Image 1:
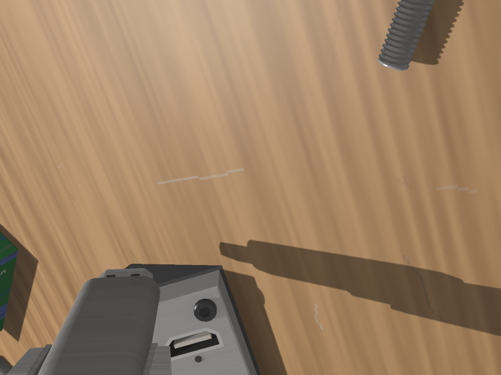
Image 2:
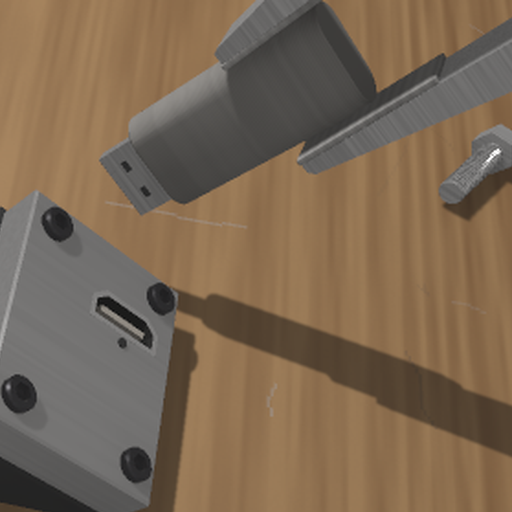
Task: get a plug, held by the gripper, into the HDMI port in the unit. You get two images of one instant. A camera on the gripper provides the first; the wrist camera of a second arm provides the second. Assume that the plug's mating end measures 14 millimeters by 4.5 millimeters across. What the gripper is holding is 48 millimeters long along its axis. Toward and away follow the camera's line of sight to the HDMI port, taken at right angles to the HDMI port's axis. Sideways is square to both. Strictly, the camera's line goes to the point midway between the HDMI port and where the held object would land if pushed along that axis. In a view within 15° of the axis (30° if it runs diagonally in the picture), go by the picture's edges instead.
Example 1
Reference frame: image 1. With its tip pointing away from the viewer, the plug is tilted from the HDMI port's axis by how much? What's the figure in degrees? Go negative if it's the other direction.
+2
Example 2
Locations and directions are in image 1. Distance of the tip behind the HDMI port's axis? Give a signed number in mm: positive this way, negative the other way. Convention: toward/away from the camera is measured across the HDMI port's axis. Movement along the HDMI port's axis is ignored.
-17.3
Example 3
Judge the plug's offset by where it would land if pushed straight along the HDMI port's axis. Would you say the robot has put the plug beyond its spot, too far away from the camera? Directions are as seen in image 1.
No
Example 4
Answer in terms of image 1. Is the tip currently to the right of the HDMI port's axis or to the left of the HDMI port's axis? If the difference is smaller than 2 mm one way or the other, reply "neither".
left
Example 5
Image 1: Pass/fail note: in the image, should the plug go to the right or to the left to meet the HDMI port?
To the right
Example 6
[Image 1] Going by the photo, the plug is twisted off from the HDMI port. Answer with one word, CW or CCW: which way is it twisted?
CW
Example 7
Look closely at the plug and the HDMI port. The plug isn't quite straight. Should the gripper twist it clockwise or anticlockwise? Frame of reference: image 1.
anticlockwise
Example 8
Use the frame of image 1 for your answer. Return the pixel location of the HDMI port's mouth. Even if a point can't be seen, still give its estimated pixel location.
(192, 343)
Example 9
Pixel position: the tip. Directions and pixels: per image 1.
(126, 276)
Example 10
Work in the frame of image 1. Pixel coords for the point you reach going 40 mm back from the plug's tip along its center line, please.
(94, 372)
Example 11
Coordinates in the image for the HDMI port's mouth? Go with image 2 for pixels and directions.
(125, 320)
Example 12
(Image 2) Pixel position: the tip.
(123, 182)
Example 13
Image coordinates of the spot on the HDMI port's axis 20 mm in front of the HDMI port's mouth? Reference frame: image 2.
(205, 276)
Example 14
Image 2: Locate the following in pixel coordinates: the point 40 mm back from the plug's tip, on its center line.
(301, 78)
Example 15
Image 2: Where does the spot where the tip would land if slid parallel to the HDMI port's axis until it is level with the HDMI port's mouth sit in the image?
(111, 190)
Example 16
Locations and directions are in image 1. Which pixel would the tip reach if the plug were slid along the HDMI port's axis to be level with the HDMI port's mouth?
(128, 270)
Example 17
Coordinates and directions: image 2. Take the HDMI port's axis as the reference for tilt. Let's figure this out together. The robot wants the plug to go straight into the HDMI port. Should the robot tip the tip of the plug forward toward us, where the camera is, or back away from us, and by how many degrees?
Back away from us, 2 degrees.
